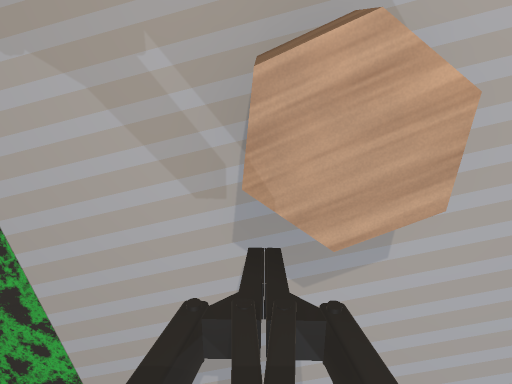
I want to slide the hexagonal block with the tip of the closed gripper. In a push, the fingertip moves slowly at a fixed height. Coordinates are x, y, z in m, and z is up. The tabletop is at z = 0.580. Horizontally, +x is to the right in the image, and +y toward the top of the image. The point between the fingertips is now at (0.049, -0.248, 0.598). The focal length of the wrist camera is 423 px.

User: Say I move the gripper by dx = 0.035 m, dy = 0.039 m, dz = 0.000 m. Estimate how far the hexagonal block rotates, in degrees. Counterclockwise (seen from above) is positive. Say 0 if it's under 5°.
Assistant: 28

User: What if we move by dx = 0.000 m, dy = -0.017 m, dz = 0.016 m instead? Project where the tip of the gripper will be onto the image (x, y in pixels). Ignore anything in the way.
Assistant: (263, 328)
